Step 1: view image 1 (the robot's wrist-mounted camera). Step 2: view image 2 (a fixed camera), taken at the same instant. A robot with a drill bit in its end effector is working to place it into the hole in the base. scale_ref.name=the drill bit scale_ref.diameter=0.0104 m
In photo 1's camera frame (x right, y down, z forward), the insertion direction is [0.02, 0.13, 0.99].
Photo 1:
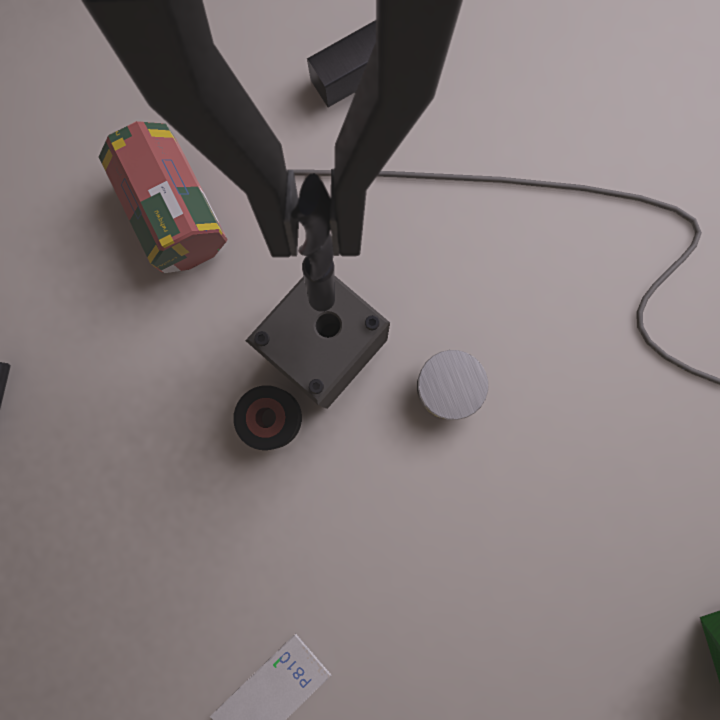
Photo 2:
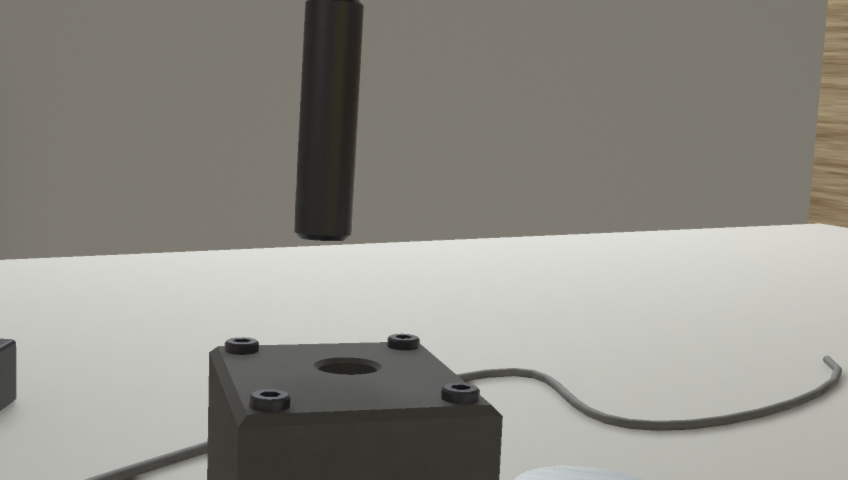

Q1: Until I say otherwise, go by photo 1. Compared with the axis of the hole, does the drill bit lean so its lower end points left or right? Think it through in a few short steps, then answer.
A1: Lower end at [321, 299]
50 mm back along its center line: [317, 258]
If it were straight, that would be at [306, 261]
The difference has a component of 10.1 px right
At about 3.29 px/mm, that's 10.1 / 3.29 = 3.1 mm
Its rear end leans asin(3.1 / 50) = 4° that way, so its lower end points left
Answer: left
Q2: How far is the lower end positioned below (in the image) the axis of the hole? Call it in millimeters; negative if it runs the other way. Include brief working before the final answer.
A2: Lower end at [321, 299], hole at [327, 325]
Gap along the axis ≈ 22.4 mm
Pushed straight in, it lands at [326, 311]
Its miss has a component of 14.1 px up in the image
Scale that way ≈ 2.28 px/mm
Offset = 14.1 / 2.28 = 6.2 mm
Answer: -6.2
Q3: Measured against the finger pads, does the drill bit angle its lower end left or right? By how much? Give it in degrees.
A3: left, 4°
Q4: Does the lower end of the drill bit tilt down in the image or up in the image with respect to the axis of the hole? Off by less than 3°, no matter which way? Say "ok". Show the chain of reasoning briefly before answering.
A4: Lower end at [321, 299]
50 mm back along its center line: [317, 258]
If it were straight, that would be at [306, 261]
The difference has a component of 3.3 px up in the image
At about 3.2 px/mm, that's 3.3 / 3.2 = 1.0 mm
Its rear end leans asin(1.0 / 50) = 1° that way, so its lower end points down in the image
Answer: ok
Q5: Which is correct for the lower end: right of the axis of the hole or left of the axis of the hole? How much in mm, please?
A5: left, 0.6 mm
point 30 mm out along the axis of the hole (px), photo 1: [321, 310]
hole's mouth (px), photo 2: [347, 365]
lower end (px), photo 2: [322, 238]
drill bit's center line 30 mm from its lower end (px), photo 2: [331, 70]
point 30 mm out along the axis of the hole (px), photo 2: [353, 200]
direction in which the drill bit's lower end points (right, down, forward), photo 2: [-0.06, 1.00, 0.08]
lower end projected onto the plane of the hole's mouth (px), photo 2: [318, 360]
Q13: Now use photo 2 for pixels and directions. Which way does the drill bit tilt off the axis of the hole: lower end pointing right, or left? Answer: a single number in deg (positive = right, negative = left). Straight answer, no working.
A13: -1
